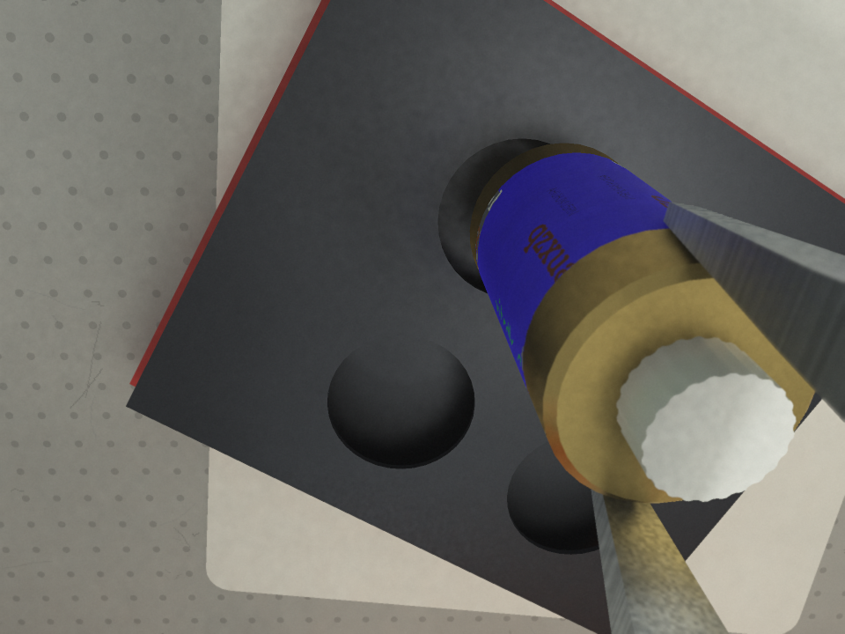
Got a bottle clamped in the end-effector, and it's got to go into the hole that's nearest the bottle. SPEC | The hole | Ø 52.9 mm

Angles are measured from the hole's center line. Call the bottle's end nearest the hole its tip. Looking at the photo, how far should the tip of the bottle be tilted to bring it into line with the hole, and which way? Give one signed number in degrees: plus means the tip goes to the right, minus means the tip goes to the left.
3°

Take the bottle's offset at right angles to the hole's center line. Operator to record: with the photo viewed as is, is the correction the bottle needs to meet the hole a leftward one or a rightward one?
Leftward

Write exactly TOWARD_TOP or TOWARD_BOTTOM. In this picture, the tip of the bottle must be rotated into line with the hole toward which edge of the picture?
TOWARD_BOTTOM

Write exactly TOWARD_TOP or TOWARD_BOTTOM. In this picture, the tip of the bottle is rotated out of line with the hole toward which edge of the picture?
TOWARD_TOP

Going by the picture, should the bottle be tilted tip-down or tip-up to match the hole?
tip-down

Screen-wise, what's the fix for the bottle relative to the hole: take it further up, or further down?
Take it further down on the screen.

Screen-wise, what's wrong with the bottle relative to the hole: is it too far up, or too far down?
It's too far up on the screen.

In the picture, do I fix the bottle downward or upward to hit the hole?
Fix it downward in the picture.
